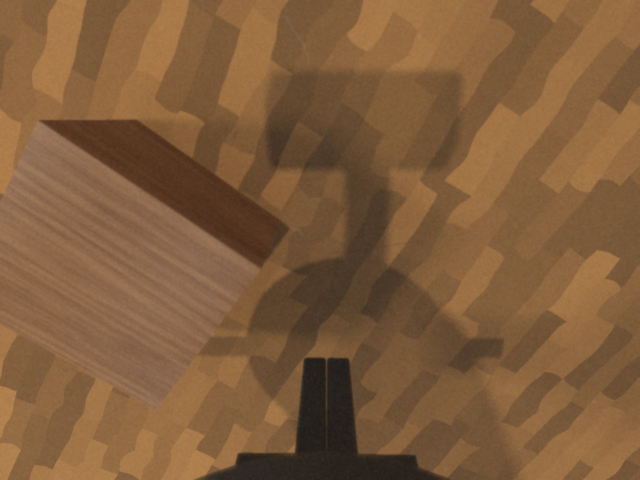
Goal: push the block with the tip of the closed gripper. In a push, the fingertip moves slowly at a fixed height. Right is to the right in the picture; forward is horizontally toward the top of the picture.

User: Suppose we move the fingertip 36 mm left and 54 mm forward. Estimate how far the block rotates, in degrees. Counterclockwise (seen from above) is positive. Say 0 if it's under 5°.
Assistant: 42

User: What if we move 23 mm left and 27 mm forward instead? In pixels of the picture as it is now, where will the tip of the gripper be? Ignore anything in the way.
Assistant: (244, 310)

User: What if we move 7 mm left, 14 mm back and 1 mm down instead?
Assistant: (302, 425)

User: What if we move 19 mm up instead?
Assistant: (326, 445)
